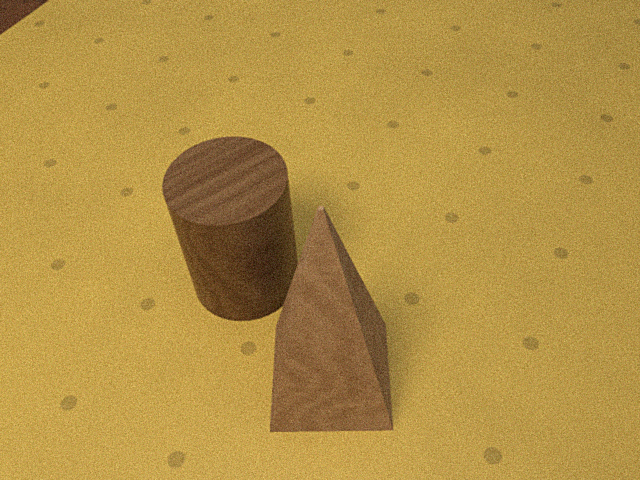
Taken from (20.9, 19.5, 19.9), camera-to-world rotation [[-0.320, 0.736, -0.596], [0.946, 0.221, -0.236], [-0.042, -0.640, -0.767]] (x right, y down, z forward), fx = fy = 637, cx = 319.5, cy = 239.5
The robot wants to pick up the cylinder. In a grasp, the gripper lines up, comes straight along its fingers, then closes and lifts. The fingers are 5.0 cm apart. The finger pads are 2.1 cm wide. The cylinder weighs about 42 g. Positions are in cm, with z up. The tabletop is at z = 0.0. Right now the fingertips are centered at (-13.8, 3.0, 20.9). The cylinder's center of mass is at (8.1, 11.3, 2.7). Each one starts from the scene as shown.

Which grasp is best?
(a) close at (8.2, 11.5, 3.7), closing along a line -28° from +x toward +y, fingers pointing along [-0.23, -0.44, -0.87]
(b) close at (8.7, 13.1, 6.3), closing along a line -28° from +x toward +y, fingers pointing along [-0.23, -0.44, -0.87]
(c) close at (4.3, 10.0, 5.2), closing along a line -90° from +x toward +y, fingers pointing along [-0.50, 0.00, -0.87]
(a)

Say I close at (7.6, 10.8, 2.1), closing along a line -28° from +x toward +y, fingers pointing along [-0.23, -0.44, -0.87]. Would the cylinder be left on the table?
No.

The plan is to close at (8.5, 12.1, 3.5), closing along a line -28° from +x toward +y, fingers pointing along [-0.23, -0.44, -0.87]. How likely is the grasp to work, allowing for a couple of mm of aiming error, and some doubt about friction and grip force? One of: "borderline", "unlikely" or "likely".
likely

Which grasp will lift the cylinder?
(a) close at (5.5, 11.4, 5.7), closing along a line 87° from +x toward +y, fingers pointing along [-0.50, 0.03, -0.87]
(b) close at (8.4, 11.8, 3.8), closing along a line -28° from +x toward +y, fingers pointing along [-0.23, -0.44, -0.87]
(b)
